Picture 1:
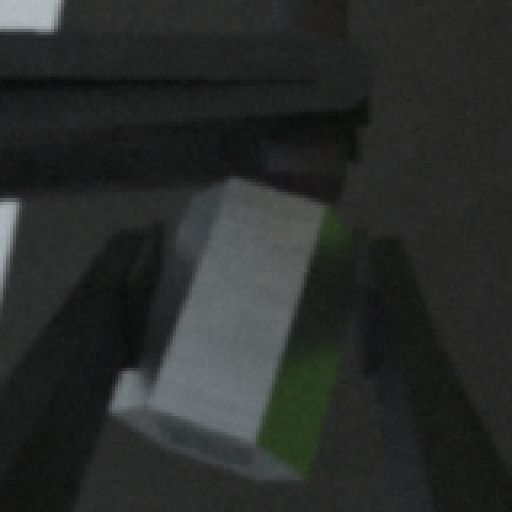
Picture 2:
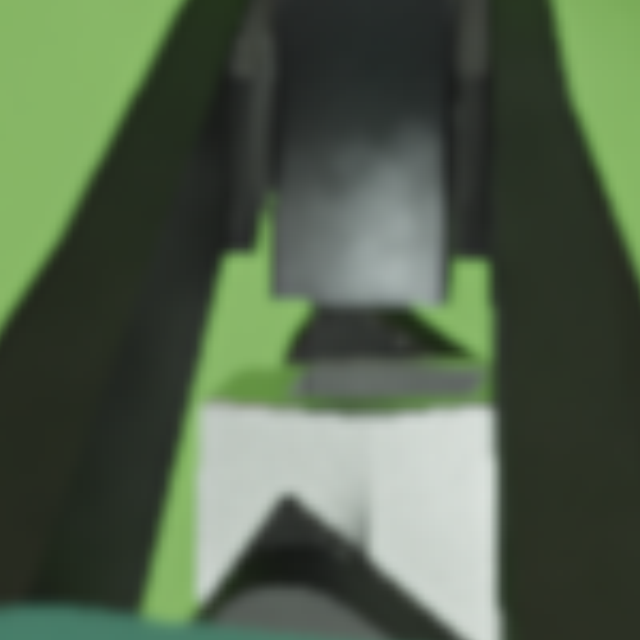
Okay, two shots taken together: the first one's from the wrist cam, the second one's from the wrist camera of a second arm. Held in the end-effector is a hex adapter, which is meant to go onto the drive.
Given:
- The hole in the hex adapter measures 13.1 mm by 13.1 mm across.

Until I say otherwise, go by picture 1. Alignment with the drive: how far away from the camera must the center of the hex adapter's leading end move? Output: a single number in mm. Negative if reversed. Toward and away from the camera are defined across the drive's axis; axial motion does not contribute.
2.2

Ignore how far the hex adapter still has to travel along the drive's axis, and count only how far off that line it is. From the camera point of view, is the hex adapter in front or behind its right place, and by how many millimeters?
In front, 2.2 mm

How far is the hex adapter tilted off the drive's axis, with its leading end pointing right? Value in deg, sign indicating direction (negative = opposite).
15.2

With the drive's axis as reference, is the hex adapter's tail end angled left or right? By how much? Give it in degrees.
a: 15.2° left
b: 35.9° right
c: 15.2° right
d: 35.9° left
a

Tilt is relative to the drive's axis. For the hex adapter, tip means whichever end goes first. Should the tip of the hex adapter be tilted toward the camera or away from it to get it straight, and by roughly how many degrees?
Toward the camera, 3.2°

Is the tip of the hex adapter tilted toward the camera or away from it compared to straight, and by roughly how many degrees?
Away from the camera, 3.2°

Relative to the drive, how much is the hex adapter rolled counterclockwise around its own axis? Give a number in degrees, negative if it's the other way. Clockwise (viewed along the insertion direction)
2.8

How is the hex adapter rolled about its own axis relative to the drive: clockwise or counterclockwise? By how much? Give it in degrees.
counterclockwise, 2.8°

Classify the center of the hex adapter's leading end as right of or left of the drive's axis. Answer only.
left

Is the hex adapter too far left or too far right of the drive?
left
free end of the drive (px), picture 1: (302, 187)
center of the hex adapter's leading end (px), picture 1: (279, 222)
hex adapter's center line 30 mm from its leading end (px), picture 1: (208, 436)
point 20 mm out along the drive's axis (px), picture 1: (297, 324)
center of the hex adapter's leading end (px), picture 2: (388, 381)
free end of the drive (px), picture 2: (363, 267)
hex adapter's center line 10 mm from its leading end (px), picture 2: (390, 548)
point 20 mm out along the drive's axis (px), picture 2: (357, 563)
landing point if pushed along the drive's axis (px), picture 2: (390, 287)
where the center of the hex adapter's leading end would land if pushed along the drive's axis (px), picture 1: (281, 181)

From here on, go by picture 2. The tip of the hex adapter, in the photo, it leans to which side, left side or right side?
left

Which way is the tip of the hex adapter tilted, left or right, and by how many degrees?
Left, 2.0 degrees
